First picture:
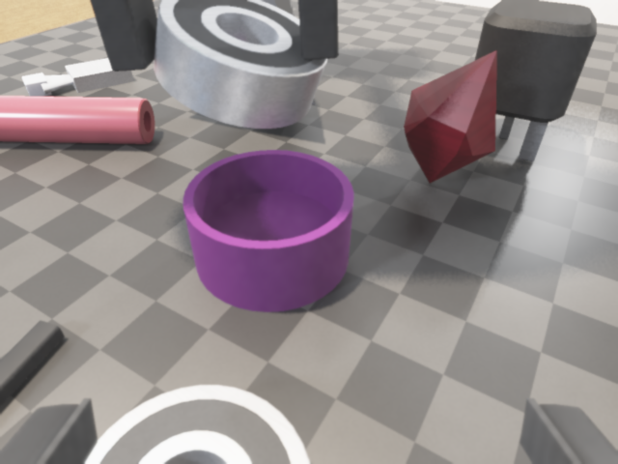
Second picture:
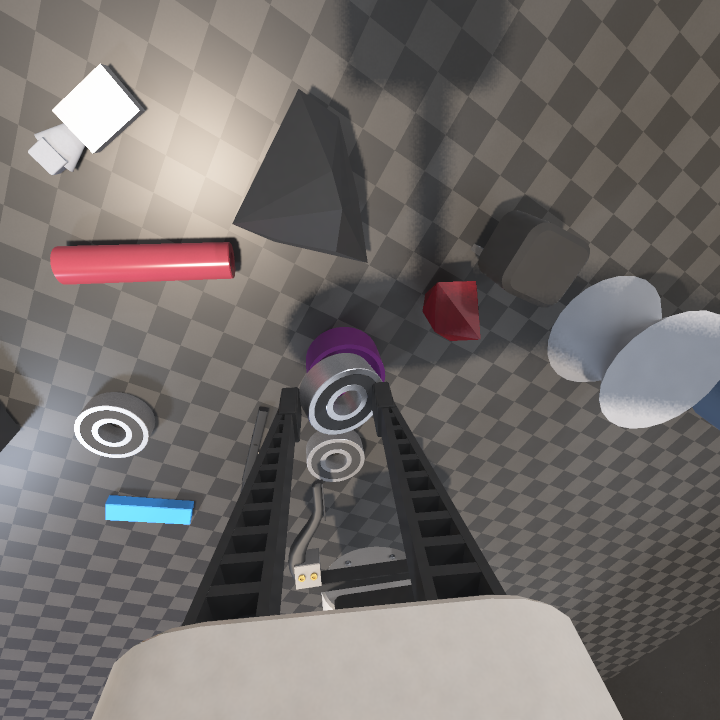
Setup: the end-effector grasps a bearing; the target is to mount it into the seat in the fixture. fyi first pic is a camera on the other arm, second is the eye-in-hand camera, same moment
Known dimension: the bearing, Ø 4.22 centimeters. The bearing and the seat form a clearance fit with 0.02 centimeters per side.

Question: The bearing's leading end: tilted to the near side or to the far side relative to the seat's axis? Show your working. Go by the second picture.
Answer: Leading end at (336, 386)
10 mm back along its center line: (343, 397)
If it were straight, that would be at (338, 397)
The difference has a component of 2.1 px to the far side
At about 1.57 px/mm, that's 2.1 / 1.57 = 1.3 mm
Its tail end leans asin(1.3 / 10) = 7° that way, so its leading end points to the near side
Answer: Near side
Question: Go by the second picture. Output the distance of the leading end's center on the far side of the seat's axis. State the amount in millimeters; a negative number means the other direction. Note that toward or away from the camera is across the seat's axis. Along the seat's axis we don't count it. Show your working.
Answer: The second picture: leading end at (336, 386), seat at (346, 379)
The first picture: leading end at (236, 80), seat at (269, 192)
Let g be the gap along the axis, d the offset away from the second picture's camera, and s the offset to the right in the second picture
s ≈ -6.6 mm
In the second picture it looks 2.7 mm out along the axis: 0.56 g + 0.83 d + 0.02 s = 2.7
In the first picture it looks 30.3 mm out along the axis: 0.82 g - 0.57 d + 0.01 s = 30.3
Solving: g = 26.8 mm, d = -14.7 mm
Answer: -14.7
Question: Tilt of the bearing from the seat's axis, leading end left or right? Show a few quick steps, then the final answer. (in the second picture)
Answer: Leading end at (336, 386)
10 mm back along its center line: (343, 397)
If it were straight, that would be at (338, 397)
The difference has a component of 5.6 px right
At about 1.95 px/mm, that's 5.6 / 1.95 = 2.9 mm
Its tail end leans asin(2.9 / 10) = 17° that way, so its leading end points left
Answer: Left
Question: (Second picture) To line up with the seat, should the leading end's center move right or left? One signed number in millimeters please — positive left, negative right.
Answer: -6.6
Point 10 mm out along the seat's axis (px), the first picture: (267, 161)
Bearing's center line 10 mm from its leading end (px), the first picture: (244, 45)
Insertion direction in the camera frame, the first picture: [-0.01, 0.77, 0.64]
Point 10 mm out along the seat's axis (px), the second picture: (348, 388)
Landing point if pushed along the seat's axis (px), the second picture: (331, 361)
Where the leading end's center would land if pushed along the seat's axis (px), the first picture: (244, 166)
